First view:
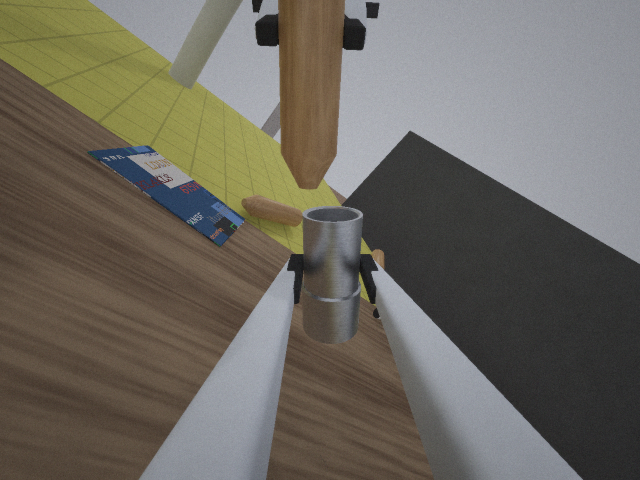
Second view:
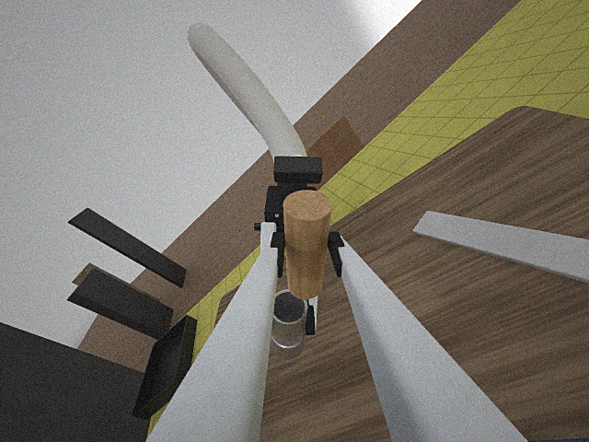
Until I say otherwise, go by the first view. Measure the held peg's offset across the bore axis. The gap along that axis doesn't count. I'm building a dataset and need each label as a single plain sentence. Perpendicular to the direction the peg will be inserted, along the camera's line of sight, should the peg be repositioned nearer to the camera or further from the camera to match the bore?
It should be repositioned further from the camera.

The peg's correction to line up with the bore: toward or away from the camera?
Away

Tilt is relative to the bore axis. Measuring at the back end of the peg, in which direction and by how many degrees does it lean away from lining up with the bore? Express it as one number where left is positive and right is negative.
-2°

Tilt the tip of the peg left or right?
Right

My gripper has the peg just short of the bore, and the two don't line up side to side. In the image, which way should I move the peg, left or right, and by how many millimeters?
Right, 12.2 mm

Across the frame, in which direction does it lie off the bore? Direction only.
left
